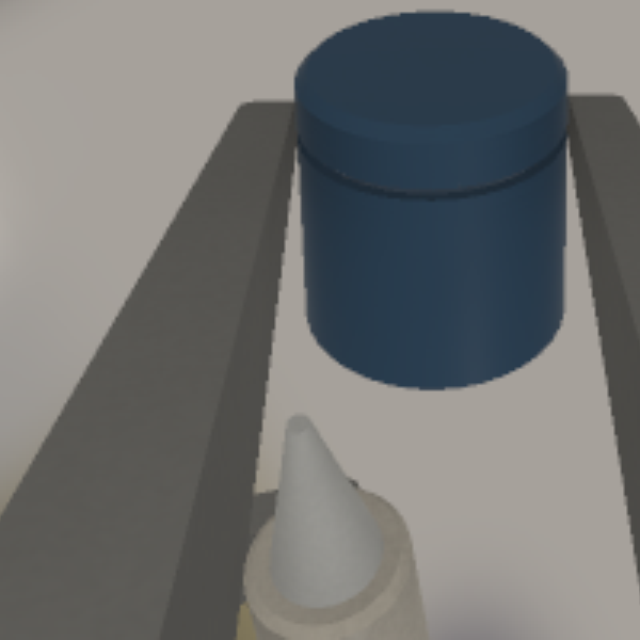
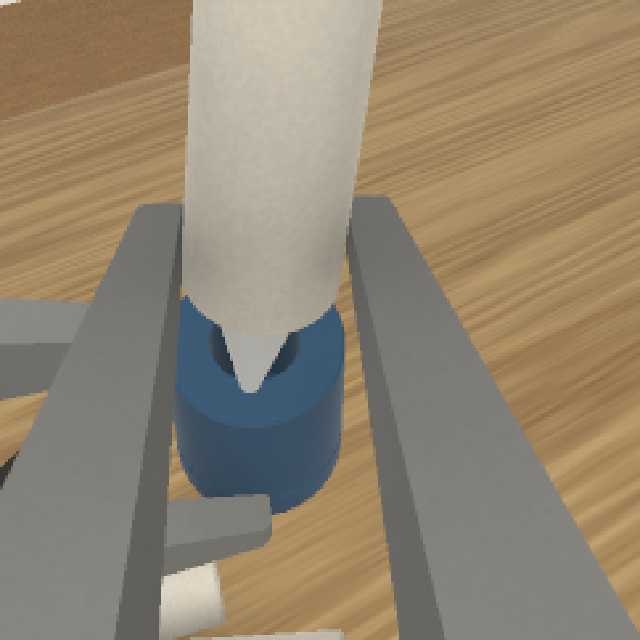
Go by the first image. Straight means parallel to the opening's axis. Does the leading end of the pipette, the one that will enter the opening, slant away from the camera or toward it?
toward

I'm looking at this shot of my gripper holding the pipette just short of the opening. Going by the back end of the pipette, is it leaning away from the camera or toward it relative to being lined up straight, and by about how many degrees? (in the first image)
Away from the camera, 6°

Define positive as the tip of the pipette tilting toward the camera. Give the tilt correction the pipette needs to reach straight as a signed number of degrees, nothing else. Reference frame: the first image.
-6

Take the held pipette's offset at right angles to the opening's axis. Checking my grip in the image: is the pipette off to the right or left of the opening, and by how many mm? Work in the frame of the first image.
Left, 14 mm

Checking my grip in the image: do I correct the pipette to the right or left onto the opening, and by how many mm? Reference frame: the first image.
Right, 14 mm

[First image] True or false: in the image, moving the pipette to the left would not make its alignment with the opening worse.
False

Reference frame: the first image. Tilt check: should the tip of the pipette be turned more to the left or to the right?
right

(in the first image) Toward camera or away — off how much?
1 mm toward the camera.

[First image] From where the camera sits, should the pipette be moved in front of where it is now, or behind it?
behind

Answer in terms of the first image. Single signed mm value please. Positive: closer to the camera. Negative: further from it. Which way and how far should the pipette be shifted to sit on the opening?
-1
